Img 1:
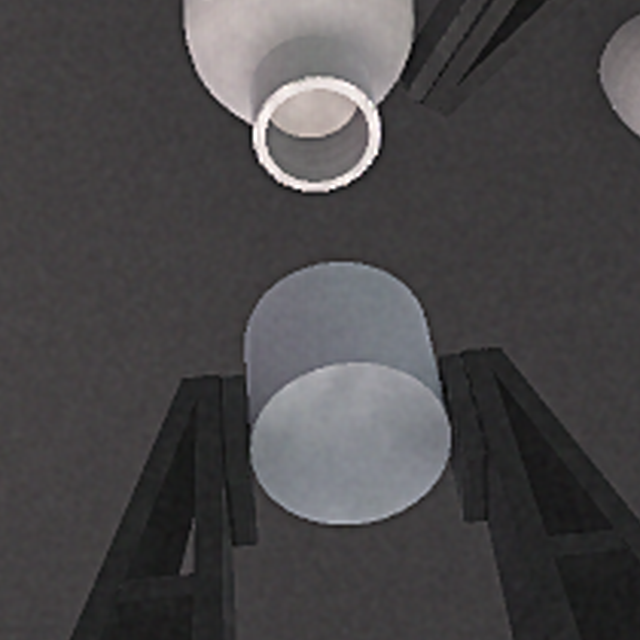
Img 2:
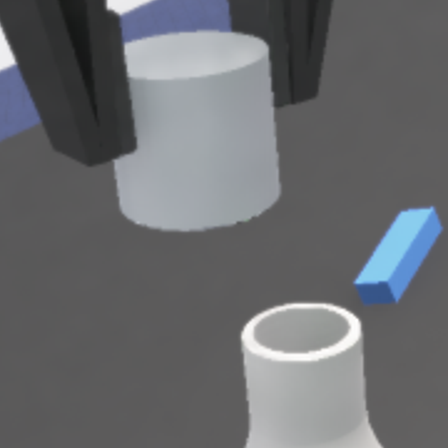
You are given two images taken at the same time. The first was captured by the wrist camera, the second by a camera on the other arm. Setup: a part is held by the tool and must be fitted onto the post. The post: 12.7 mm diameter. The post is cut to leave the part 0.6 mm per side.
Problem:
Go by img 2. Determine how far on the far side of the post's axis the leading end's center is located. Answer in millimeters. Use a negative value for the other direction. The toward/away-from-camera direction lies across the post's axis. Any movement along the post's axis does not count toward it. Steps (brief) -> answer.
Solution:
Img 2: leading end at (200, 199), post at (301, 329)
Img 1: leading end at (336, 338), post at (317, 136)
Let g be the gap along the axis, d the offset away from img 2's camera, and s the offset to the right in img 2
s ≈ -9.5 mm
In img 2 it looks 15.4 mm out along the axis: 0.88 g + 0.47 d + 0.02 s = 15.4
In img 1 it looks -1.2 mm across the axis (right is positive): -0.61 d - 0.79 s = -1.2
Solving: g = 10.1 mm, d = 14.3 mm
So: +14.3
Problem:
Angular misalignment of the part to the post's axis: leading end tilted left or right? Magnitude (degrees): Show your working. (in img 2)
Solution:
Leading end at (200, 199)
10 mm back along its center line: (191, 114)
If it were straight, that would be at (191, 114)
The difference has a component of 0.1 px right
At about 9.27 px/mm, that's 0.1 / 9.27 = 0.0 mm
Its back end leans asin(0.0 / 10) = 0° that way
So: 0°
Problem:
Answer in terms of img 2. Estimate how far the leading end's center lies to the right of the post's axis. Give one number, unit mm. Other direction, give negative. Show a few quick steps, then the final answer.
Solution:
Leading end at (200, 199), post at (301, 329)
Gap along the axis ≈ 10.0 mm
Pushed straight on, it lands at (209, 279)
Its miss has a component of 86.4 px left
Scale that way ≈ 9.07 px/mm
Offset = 86.4 / 9.07 = 9.5 mm
So: -9.5
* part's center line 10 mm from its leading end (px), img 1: (344, 400)
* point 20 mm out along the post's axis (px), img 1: (333, 240)
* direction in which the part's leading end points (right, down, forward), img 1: [-0.08, -0.45, 0.89]
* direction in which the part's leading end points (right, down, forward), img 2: [0.05, 0.90, 0.43]
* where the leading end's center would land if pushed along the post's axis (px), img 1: (328, 283)
